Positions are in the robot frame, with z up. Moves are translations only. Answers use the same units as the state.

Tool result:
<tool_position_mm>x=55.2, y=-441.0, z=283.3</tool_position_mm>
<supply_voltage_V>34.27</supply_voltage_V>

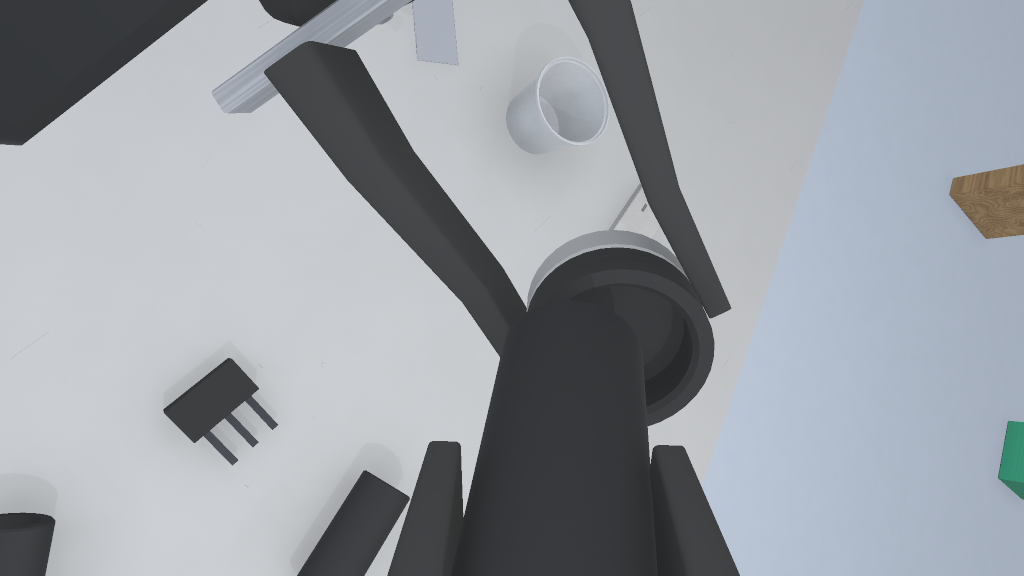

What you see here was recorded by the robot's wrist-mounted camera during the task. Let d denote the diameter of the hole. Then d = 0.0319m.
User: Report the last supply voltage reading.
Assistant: 34.27 V
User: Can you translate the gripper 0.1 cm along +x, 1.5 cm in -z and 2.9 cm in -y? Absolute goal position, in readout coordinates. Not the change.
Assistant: x=56.2, y=-470.0, z=268.3
